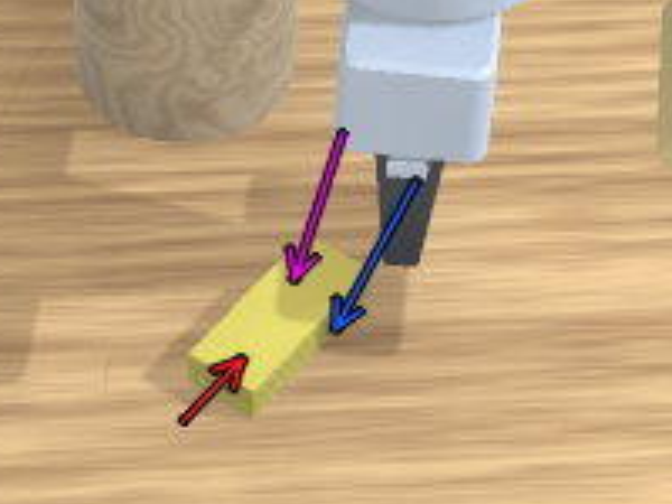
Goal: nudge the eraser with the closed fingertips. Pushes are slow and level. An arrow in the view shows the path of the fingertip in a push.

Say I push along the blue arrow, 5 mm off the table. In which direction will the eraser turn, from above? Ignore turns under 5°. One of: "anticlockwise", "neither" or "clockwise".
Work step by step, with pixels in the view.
The push goes from (416, 180) to (335, 328).
In the view, it goes mostly down.
The center of mass is at (279, 324).
The push's line passes right of the center of mass.
Pushing down, right of the center of mass, turns it clockwise.
Answer: clockwise
